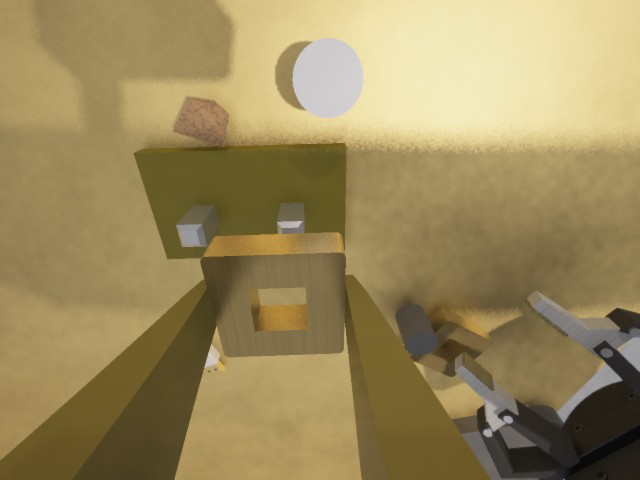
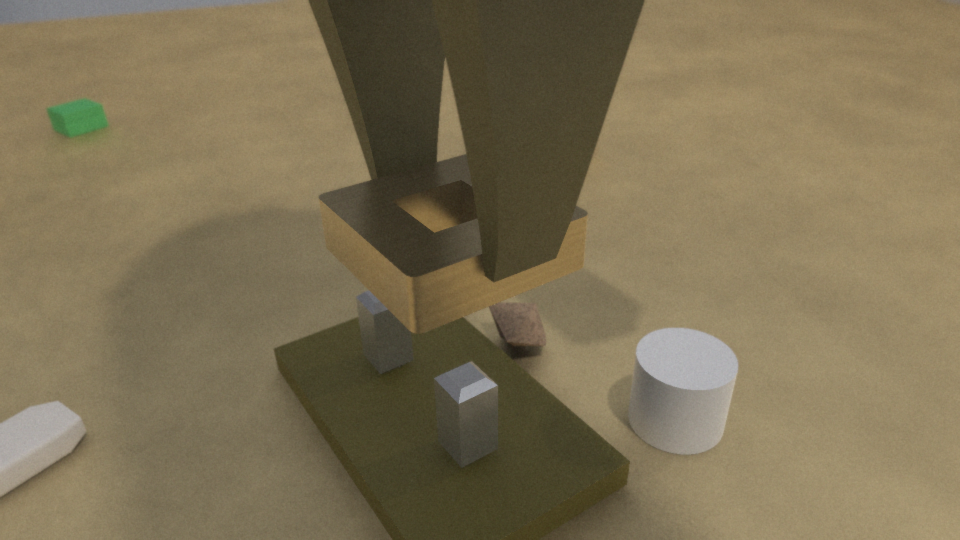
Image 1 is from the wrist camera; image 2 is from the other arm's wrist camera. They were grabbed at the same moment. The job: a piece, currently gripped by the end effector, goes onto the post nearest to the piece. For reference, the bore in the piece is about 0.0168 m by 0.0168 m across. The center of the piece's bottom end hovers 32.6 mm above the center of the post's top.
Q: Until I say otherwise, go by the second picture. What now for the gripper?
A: It's lined up and straight, so guide it straight on.

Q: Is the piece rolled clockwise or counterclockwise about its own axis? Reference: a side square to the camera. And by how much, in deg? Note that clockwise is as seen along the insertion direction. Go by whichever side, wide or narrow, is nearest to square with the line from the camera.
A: counterclockwise, 31°
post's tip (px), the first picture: [290, 234]
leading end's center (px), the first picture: [282, 285]
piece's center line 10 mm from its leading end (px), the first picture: [279, 305]
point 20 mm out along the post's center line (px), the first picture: [287, 260]
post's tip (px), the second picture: [465, 375]
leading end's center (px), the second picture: [451, 256]
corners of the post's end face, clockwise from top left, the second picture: [445, 372], [469, 362], [485, 377], [460, 388]
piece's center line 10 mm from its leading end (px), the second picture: [449, 213]
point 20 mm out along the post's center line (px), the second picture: [462, 304]
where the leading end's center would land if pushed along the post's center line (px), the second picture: [456, 376]
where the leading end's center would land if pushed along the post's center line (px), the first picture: [288, 238]
